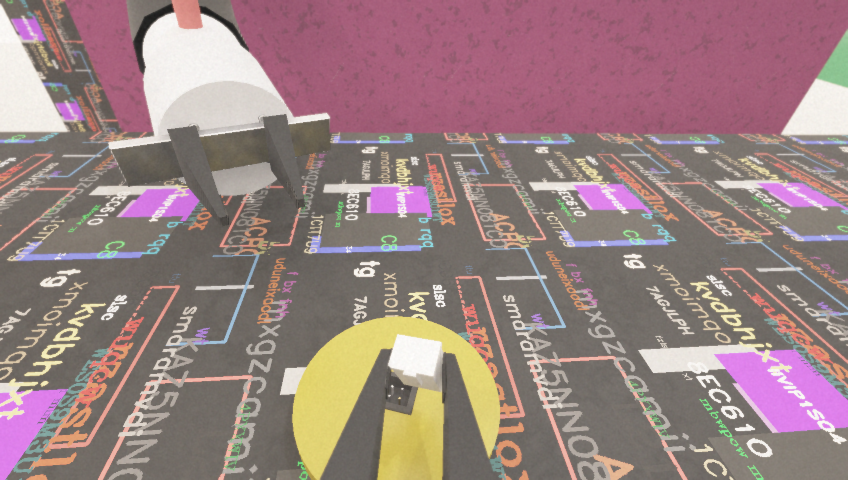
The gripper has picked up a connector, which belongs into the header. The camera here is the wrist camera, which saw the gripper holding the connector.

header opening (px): [392, 389]
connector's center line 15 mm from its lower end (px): [417, 358]
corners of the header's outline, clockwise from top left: [379, 373], [413, 381], [406, 406], [370, 397]
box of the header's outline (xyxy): [370, 373, 413, 406]
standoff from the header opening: 18.0 mm
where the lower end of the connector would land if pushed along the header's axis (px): [423, 400]
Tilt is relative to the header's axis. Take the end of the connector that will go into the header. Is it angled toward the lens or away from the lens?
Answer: Away from the lens
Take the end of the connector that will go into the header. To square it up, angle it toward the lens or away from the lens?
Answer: Toward the lens
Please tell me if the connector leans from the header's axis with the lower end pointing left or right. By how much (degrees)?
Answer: right, 15 degrees
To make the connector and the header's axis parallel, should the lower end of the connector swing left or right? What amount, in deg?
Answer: left, 15 degrees
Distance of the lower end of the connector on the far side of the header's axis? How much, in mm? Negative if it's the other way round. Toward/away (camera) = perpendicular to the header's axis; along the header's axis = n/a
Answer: -4.1
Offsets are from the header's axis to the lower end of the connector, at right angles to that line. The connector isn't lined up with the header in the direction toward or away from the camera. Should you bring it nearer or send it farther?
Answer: Farther
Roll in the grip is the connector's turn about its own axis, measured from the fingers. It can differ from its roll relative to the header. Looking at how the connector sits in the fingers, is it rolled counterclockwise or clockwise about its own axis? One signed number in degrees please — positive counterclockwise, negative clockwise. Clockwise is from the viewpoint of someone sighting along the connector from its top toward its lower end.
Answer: -12
